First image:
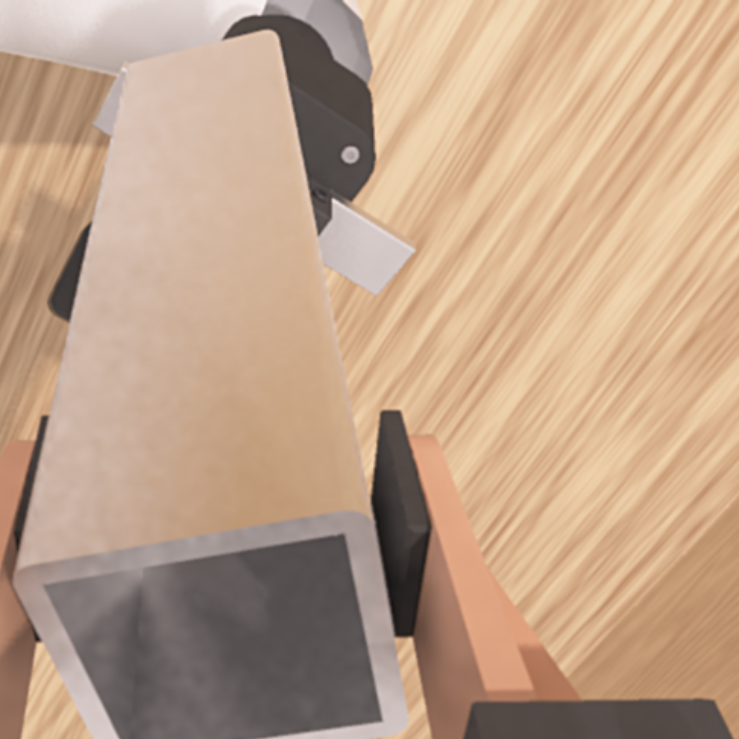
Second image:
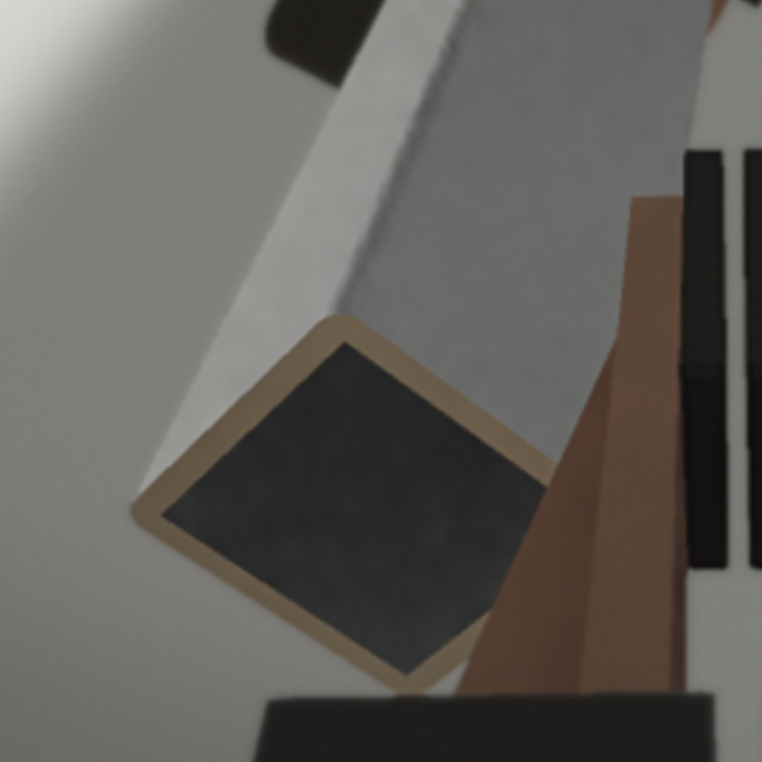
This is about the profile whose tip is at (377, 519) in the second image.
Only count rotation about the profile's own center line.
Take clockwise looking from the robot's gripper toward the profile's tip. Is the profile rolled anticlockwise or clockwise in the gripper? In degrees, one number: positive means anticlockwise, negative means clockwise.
12
